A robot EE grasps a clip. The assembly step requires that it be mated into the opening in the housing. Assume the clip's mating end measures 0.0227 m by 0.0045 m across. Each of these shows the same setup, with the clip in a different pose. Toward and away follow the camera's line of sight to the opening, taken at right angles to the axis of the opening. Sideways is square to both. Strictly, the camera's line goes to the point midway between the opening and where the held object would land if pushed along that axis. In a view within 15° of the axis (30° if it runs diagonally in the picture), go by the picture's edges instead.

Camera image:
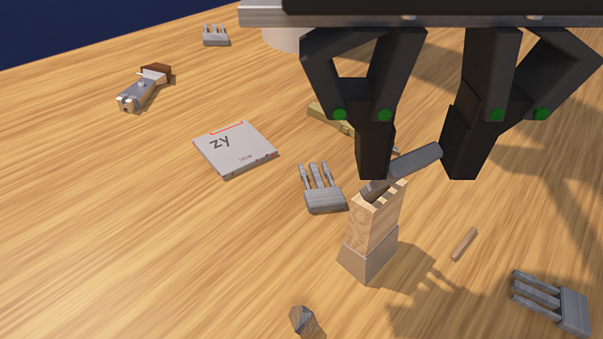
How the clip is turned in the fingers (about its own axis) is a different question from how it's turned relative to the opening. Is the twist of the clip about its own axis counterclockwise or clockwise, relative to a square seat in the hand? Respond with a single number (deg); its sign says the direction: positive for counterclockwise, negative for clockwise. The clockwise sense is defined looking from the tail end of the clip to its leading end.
26
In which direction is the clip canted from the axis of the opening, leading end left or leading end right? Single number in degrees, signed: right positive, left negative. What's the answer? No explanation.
-19
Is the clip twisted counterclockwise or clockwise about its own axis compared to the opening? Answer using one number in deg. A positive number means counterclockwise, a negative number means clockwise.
-17
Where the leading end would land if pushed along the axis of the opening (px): (376, 189)

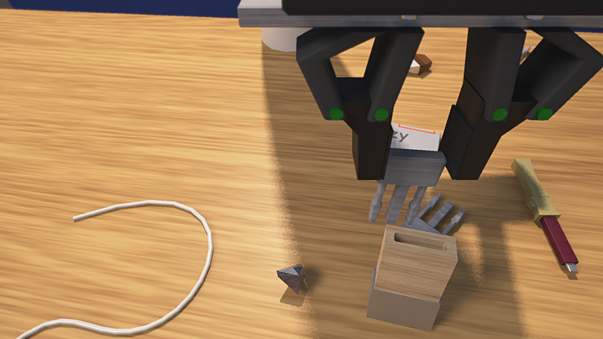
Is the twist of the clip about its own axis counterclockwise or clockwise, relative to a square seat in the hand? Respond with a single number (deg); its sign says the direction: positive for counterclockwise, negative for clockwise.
0
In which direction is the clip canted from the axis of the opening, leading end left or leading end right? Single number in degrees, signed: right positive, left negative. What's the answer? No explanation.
-5
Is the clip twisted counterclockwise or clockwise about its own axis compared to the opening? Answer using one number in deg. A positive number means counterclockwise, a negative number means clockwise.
14
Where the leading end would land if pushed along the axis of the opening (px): (389, 222)

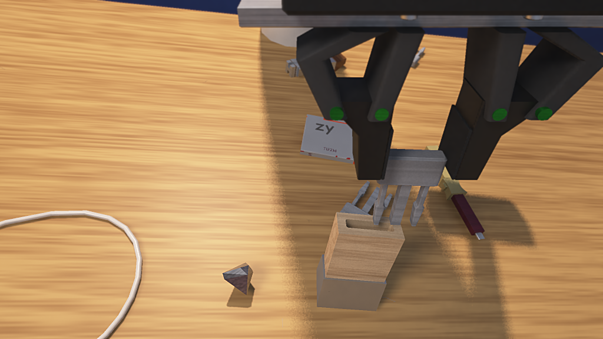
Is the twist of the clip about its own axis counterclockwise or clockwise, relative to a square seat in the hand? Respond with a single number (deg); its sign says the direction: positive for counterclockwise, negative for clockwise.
-1
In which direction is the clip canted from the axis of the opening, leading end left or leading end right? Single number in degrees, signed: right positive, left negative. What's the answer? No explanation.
5
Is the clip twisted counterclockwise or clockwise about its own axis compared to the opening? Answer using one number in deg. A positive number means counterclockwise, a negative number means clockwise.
-1
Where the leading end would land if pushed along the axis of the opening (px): (392, 225)

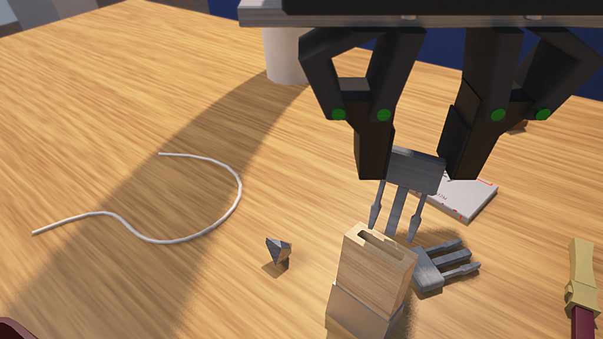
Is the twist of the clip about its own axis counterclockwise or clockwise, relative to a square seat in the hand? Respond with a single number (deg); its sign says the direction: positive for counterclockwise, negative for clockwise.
-25
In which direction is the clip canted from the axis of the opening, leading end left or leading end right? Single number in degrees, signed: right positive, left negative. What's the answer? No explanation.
-1
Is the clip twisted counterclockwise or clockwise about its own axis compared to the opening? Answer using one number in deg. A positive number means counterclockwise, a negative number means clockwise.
16
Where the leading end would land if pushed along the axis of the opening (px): (387, 240)

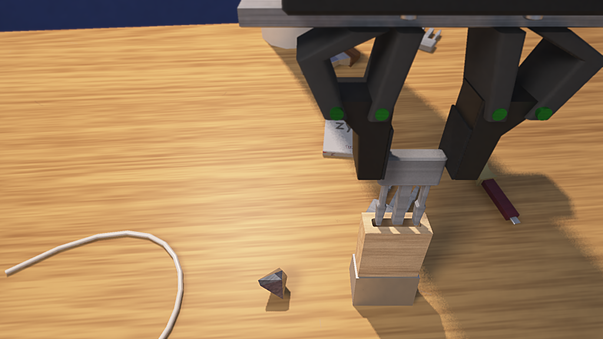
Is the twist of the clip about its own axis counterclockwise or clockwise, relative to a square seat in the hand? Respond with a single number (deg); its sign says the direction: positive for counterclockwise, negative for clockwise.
0
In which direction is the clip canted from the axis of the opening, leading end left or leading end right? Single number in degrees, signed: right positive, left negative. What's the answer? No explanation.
0
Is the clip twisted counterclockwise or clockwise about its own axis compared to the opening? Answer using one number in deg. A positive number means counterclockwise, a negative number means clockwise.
0
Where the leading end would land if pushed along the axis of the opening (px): (396, 222)

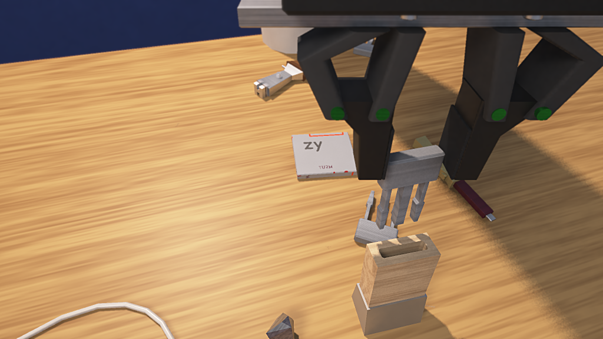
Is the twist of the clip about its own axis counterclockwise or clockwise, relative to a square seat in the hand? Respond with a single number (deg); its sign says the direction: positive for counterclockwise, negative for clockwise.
15
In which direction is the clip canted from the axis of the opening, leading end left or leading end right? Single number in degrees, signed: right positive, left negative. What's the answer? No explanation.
0
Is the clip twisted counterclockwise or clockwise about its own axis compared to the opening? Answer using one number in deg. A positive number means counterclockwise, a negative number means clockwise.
2
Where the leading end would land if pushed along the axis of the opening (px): (393, 233)

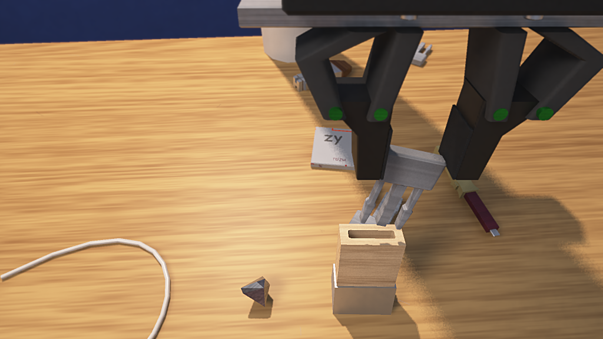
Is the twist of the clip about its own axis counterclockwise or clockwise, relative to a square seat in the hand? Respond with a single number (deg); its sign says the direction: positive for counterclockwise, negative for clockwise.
0
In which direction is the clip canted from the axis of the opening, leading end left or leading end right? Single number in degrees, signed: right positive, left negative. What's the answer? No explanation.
-12
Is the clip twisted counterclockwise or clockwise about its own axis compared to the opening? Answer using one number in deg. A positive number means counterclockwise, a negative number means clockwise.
1
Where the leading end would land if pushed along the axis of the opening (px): (376, 239)

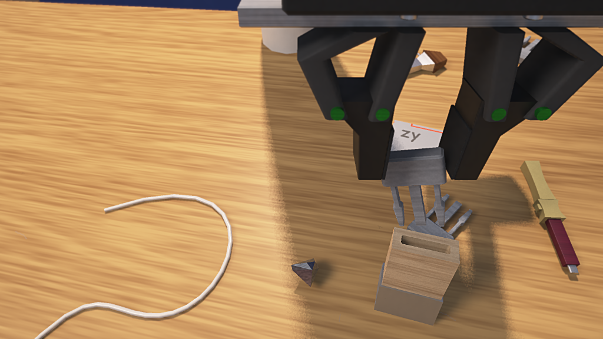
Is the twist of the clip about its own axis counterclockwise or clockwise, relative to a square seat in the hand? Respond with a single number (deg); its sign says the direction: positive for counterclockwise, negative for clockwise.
-18
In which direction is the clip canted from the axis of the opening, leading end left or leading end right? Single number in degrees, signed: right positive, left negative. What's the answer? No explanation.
18
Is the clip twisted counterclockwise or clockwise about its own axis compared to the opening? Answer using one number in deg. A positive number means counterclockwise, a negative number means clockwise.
0
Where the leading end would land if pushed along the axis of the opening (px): (415, 240)
